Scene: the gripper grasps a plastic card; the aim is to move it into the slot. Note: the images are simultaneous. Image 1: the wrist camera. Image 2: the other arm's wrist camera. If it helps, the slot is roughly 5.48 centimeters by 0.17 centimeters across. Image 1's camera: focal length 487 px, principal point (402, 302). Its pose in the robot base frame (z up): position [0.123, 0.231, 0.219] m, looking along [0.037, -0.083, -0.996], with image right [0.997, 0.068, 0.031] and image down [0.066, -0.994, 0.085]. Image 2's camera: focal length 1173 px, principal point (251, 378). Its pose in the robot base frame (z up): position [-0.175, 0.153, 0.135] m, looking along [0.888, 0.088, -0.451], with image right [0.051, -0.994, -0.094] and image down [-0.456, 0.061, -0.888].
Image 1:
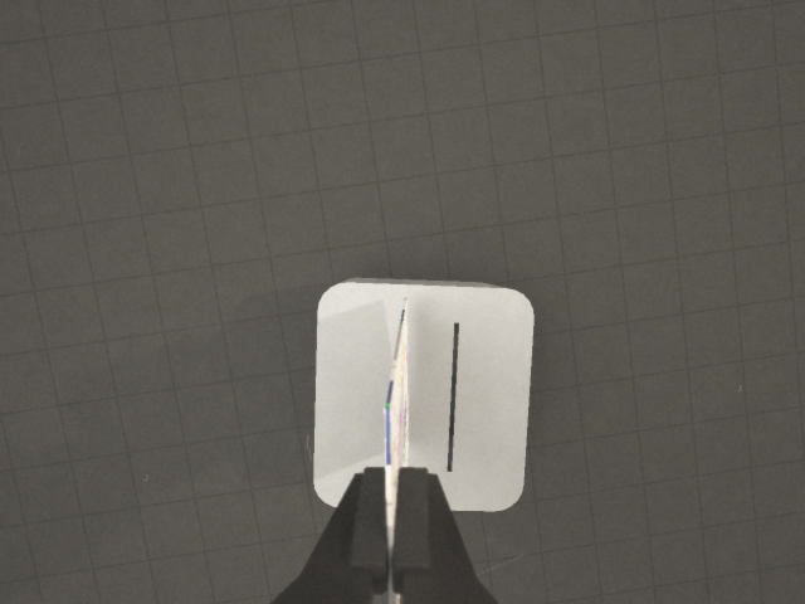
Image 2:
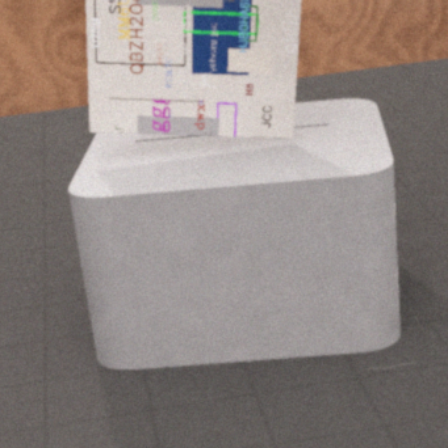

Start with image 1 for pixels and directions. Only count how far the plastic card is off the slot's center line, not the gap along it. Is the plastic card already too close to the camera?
Yes
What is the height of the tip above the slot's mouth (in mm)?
5.0 mm
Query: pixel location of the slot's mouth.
(453, 398)
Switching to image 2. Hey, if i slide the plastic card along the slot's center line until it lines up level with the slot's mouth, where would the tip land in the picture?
(193, 153)
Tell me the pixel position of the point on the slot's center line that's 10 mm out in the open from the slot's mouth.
(227, 97)
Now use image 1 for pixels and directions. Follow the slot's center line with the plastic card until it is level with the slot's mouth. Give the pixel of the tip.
(405, 370)
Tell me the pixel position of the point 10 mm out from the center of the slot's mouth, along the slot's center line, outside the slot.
(457, 406)
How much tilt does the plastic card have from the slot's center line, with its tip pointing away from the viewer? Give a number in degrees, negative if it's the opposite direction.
-6
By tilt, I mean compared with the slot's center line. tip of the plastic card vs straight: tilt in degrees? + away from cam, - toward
-6°
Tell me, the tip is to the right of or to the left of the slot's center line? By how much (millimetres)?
left, 12.8 mm
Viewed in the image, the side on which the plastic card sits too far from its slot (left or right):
Left
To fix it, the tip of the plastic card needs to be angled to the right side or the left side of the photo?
It needs to be angled to the left side.
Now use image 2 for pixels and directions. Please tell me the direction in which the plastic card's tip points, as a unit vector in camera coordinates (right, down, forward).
[-0.04, 0.86, 0.51]
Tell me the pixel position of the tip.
(191, 135)
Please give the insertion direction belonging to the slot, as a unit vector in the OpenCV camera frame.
[0.09, 0.89, 0.45]
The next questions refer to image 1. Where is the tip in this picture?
(406, 373)
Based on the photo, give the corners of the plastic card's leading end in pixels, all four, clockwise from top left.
(404, 301), (406, 301), (408, 441), (405, 441)
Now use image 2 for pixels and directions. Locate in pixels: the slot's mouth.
(231, 132)
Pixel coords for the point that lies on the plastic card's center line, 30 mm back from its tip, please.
(193, 21)
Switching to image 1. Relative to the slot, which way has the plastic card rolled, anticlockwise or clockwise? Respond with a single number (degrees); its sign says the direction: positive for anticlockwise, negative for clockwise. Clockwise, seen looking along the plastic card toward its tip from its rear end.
3
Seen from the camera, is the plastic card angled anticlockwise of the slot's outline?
Yes
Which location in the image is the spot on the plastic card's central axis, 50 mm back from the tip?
(399, 447)
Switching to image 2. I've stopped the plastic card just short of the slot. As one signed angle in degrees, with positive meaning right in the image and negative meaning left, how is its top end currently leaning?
8°
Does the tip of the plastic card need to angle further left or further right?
Further right
